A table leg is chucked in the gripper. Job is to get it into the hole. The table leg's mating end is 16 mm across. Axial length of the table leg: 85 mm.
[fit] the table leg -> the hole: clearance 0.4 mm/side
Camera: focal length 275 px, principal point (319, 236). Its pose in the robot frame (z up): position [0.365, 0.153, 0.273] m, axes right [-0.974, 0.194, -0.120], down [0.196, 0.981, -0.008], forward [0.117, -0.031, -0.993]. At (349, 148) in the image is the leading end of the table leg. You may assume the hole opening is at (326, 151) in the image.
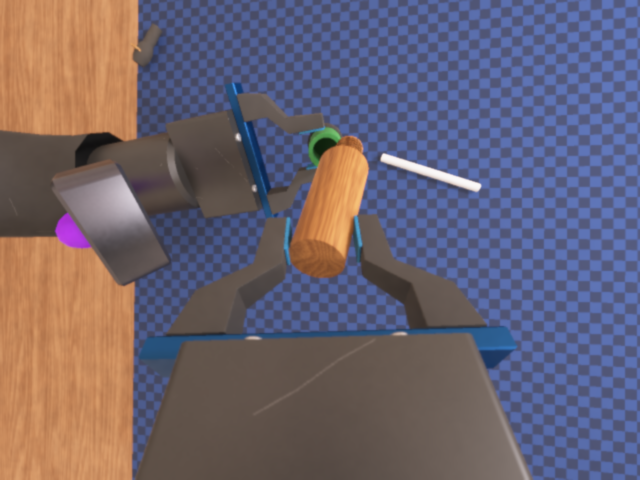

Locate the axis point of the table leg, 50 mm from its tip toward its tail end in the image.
(333, 200)
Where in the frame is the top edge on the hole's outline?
(326, 137)
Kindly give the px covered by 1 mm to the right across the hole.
1.6
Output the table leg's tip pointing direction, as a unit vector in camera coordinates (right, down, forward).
[0.22, -0.69, 0.69]
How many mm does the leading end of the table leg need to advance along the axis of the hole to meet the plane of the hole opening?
Unclear from nearly end-on: about 0 to 17 mm. A look from the side would help.
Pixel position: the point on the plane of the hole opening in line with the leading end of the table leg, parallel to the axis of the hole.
(348, 145)
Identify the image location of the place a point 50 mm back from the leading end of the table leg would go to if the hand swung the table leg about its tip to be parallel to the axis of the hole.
(360, 172)
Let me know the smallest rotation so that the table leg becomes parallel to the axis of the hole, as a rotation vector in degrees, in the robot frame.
[13, -14, 8]
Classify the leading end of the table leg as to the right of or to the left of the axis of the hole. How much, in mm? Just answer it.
right, 13.3 mm
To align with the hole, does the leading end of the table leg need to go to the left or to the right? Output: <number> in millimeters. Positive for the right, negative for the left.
-13.3
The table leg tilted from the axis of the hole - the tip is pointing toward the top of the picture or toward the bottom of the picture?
up
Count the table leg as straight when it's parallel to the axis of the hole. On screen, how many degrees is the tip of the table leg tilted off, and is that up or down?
16°, up
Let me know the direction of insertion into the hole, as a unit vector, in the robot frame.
[0.00, -0.50, -0.87]
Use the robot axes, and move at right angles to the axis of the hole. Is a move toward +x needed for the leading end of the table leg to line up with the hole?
yes
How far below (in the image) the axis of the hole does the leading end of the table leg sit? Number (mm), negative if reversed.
-3.8
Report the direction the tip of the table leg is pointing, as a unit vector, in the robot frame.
[-0.27, -0.66, -0.70]
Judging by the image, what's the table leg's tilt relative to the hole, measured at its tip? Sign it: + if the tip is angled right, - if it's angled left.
12°
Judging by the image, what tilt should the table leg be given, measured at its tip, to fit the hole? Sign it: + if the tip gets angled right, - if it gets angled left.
-12°
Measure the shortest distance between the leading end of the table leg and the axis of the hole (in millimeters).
13.8 mm
